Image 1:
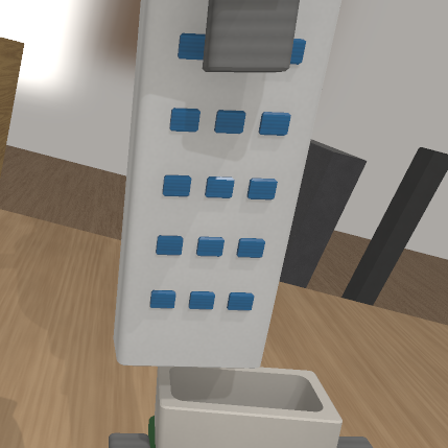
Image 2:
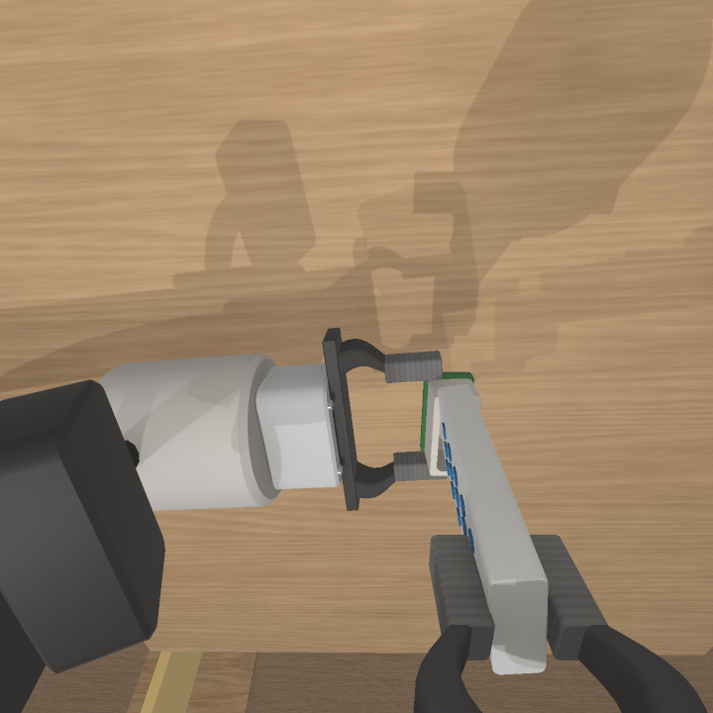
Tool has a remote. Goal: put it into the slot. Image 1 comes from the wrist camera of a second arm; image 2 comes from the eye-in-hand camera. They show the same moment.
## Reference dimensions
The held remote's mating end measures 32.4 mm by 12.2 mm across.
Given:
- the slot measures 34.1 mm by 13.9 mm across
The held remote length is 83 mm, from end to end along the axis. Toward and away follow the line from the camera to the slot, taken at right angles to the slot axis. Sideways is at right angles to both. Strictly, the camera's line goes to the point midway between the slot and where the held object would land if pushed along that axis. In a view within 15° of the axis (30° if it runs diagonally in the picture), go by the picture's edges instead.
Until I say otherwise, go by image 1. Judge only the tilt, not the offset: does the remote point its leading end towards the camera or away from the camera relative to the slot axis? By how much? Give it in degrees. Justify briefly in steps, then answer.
Leading end at [184, 351]
50 mm back along its center line: [216, 133]
If it were straight, that would be at [202, 132]
The difference has a component of 0.7 px towards the camera
At about 0.6 px/mm, that's 0.7 / 0.6 = 1.2 mm
Its back end leans asin(1.2 / 50) = 1° that way, so its leading end points away from the camera
So: away, 1°
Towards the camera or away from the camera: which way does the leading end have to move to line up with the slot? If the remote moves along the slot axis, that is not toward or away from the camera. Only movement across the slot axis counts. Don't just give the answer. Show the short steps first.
Image 1: leading end at [184, 351], slot at [241, 387]
Image 2: leading end at [456, 421], slot at [454, 438]
Let g be the gap along the axis, d the offset away from image 1's camera, and s the offset to the right in image 1
s ≈ -13.8 mm
In image 1 it looks 4.9 mm out along the axis: 0.82 g + 0.56 d + 0.04 s = 4.9
In image 2 it looks 2.8 mm across the axis (right is positive): 0.84 d - 0.54 s = 2.8
Solving: g = 10.4 mm, d = -5.5 mm
So: away
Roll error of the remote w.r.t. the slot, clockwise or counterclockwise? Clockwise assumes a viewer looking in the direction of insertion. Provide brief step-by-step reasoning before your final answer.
Across its leading end, its midline runs from [116, 350] to [250, 353]
Matched to the slot, that would run from [116, 344] to [253, 359]
So it's rolled about 9° counterclockwise
So: counterclockwise
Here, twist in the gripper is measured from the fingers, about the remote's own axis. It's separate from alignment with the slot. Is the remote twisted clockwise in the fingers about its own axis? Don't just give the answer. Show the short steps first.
Across its leading end, its midline runs from [116, 350] to [250, 353]
Square in the fingers, that would run from [116, 344] to [253, 359]
So it's rolled about 9° counterclockwise
So: no
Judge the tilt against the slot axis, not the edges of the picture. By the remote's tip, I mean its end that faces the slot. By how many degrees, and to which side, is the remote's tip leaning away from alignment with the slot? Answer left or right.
3 degrees, left
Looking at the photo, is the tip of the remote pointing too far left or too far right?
It's pointing too far left.
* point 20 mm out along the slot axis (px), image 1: [251, 313]
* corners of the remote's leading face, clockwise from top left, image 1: [114, 336], [242, 339], [260, 368], [119, 365]
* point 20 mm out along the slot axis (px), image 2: [465, 466]
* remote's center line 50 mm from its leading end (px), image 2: [485, 517]
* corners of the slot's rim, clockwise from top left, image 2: [441, 403], [474, 403], [467, 471], [436, 471]
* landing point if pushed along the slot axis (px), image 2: [451, 408]
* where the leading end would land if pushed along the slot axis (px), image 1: [180, 389]
